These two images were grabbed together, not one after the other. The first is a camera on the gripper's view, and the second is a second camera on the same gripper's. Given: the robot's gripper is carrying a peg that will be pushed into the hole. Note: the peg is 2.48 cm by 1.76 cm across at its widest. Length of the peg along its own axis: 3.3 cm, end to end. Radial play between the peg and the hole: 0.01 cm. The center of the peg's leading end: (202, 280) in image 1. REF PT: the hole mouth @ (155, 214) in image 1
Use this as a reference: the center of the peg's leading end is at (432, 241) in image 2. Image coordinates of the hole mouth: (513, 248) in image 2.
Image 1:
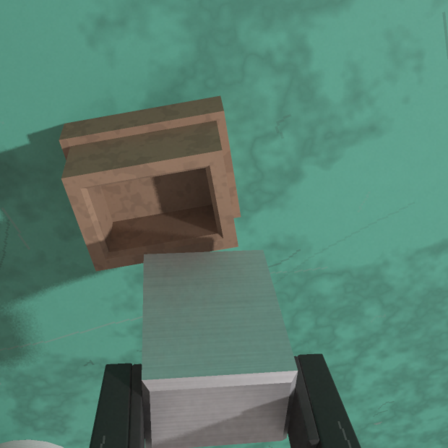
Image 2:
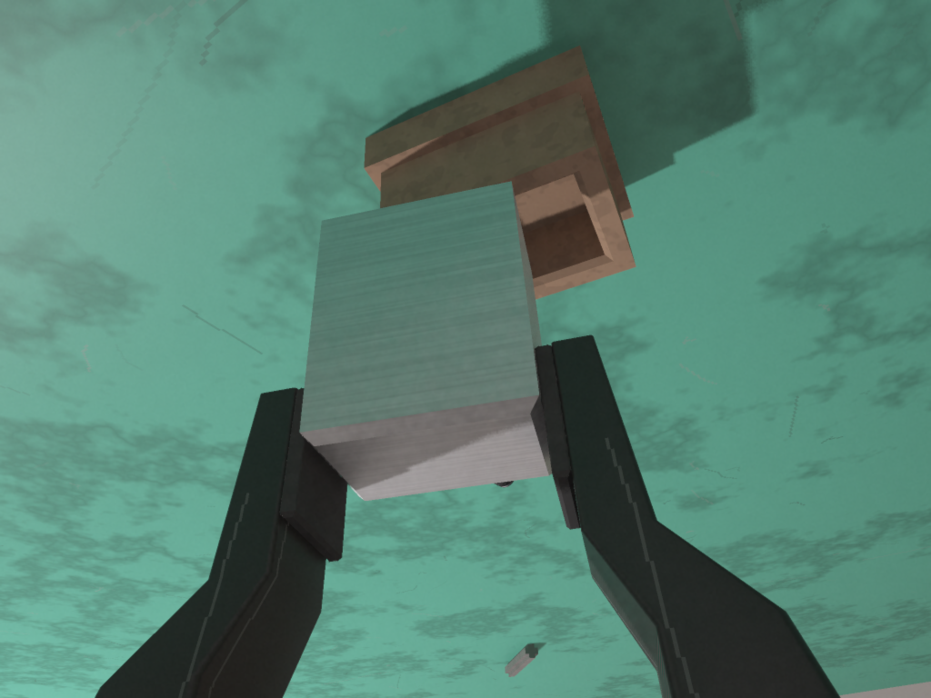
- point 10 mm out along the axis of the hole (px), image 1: (154, 244)
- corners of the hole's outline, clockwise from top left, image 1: (86, 191), (205, 170), (218, 236), (108, 255)
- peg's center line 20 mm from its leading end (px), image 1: (211, 353)
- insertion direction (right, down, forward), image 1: [-0.08, -0.54, 0.84]
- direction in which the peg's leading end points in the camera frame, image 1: [-0.10, -0.50, 0.86]
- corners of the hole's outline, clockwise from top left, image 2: (416, 237), (574, 178), (606, 259), (463, 306)
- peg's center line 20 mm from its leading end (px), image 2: (435, 362)
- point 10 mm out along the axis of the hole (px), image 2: (520, 296)
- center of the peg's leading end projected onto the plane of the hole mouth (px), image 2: (431, 203)
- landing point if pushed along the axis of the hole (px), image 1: (200, 256)
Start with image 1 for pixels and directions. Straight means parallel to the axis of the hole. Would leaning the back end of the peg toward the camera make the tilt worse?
Yes
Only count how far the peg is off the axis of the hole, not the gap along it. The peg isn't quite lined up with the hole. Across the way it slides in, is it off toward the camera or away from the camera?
away
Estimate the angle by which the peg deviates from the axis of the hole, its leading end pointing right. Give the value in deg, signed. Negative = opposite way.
-1
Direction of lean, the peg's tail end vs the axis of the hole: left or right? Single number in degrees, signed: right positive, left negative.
1
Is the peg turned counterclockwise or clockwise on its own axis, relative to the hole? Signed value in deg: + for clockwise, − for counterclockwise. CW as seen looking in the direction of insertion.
11
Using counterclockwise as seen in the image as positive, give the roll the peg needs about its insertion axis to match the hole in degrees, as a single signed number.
11
